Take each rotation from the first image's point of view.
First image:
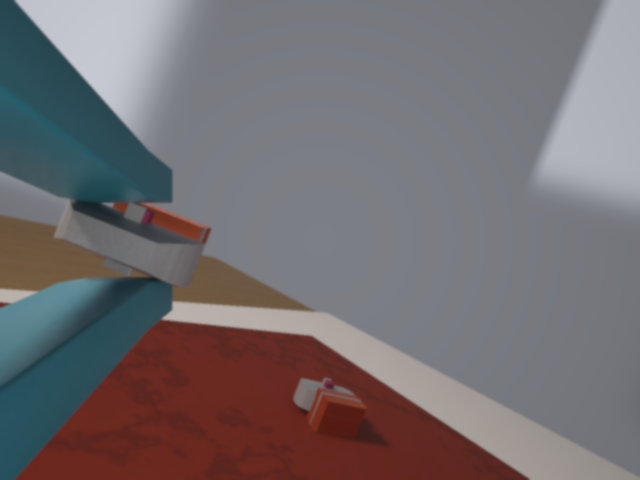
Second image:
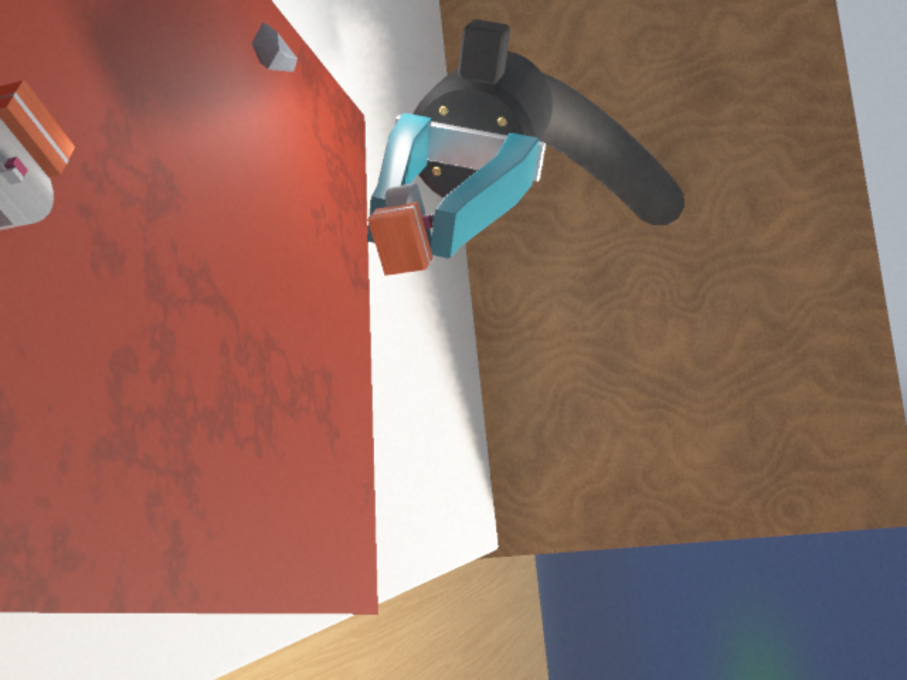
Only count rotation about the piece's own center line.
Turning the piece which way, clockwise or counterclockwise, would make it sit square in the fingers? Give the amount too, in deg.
21.6 deg counterclockwise
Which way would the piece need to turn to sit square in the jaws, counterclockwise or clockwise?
counterclockwise
